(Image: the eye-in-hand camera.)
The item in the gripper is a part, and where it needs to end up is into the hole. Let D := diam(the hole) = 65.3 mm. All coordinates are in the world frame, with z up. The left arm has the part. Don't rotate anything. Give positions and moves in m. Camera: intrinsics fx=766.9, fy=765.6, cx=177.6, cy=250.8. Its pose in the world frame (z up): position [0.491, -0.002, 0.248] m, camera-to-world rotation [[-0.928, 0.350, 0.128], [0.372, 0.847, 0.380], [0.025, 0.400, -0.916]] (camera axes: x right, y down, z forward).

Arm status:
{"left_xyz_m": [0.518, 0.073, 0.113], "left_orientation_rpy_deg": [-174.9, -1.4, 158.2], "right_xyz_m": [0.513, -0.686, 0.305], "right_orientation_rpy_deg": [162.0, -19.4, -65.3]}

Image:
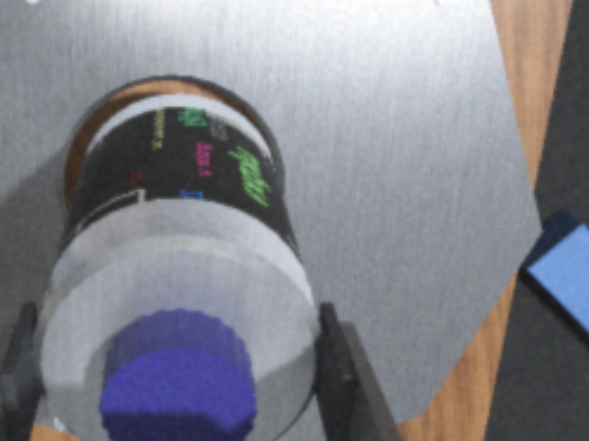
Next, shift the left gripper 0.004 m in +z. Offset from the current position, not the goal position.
[0.000, 0.000, 0.004]
